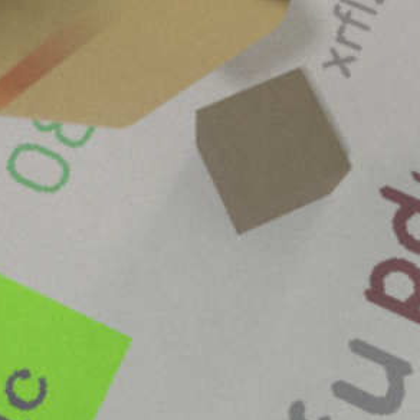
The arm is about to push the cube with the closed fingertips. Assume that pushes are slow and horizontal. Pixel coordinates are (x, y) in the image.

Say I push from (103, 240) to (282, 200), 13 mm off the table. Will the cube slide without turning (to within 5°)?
No.

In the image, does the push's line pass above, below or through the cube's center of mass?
Below it

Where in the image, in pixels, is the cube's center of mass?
(267, 155)
